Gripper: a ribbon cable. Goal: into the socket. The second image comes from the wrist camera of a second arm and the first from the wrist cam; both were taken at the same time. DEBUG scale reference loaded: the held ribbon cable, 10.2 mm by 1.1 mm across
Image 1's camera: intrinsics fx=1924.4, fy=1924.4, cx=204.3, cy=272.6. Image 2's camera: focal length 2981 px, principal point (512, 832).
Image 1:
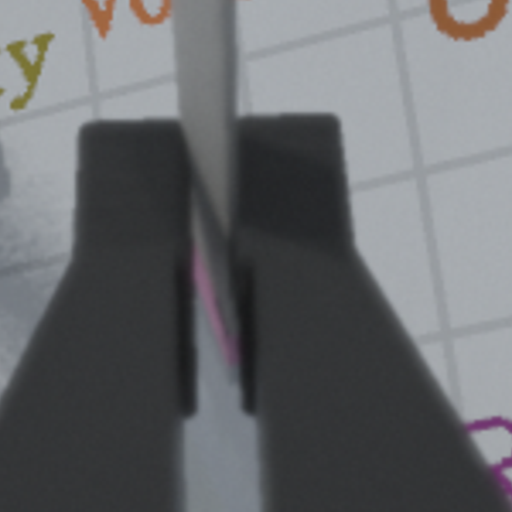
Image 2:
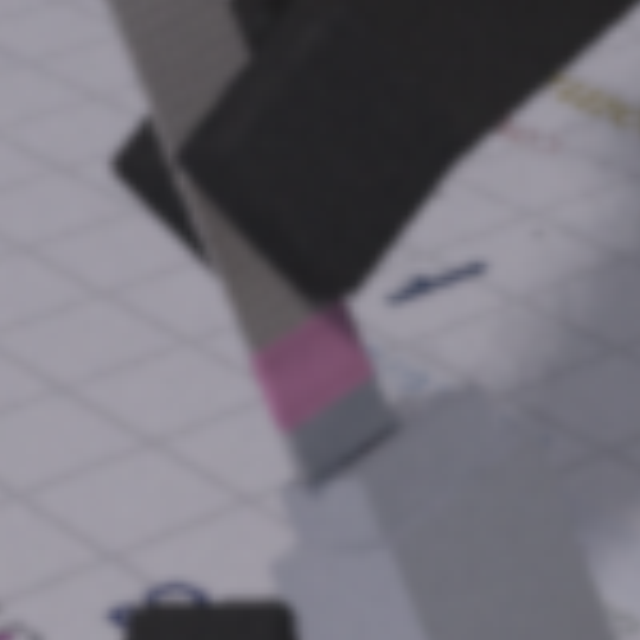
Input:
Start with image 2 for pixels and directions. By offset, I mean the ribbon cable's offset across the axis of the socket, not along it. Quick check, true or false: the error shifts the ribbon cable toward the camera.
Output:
True
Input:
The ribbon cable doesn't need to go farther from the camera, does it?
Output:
Yes, it does.
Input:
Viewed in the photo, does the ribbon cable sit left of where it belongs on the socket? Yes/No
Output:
Yes
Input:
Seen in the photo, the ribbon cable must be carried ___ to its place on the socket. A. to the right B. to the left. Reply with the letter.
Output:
A
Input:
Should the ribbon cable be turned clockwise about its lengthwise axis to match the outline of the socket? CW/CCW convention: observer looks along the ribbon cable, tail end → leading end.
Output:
No
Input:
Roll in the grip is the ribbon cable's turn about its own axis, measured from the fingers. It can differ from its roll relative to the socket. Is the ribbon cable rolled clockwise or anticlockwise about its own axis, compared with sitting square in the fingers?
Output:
Anticlockwise
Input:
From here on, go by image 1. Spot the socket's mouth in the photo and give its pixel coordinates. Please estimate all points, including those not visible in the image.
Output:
(262, 387)
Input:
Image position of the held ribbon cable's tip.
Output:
(213, 325)
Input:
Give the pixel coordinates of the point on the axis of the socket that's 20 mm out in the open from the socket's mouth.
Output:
(264, 284)
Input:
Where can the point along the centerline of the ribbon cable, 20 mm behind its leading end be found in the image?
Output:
(209, 214)
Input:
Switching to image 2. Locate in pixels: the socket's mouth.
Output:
(380, 435)
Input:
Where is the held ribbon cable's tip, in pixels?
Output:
(347, 452)
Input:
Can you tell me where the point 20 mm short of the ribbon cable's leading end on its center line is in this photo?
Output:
(244, 195)
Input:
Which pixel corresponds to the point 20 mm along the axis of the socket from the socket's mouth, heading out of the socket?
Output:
(282, 184)
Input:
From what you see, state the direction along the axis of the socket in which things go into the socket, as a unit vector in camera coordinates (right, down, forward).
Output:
[0.34, 0.86, 0.37]
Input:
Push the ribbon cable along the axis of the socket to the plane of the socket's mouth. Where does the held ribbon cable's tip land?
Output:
(352, 466)
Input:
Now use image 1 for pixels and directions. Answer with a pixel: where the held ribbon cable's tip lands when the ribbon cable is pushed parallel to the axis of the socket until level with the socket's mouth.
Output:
(214, 331)
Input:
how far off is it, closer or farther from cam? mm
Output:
farther, 4.8 mm
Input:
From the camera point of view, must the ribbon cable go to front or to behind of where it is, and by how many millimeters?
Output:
To front, 4.8 mm
